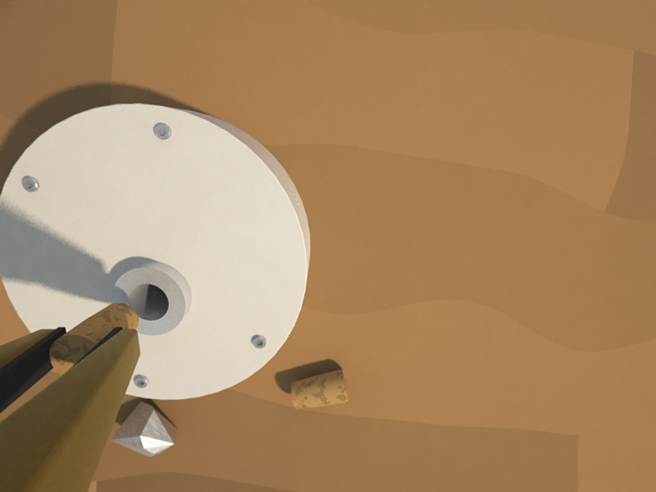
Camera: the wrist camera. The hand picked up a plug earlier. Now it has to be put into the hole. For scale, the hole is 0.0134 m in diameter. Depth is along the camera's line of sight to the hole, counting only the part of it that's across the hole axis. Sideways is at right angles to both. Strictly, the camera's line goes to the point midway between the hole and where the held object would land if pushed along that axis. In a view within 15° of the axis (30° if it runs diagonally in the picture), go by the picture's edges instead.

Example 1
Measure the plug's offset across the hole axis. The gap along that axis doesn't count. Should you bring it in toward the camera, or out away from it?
In toward the camera
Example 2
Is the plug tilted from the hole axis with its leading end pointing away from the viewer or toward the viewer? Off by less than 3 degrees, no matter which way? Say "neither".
neither
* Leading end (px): (120, 319)
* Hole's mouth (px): (148, 302)
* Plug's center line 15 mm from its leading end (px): (94, 342)
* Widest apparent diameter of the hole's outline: 41 px
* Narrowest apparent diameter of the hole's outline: 35 px
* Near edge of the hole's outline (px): (162, 290)
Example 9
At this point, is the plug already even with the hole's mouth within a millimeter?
No
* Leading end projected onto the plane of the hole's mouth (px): (133, 307)
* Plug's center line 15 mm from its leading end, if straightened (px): (94, 342)
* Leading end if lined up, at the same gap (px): (137, 313)
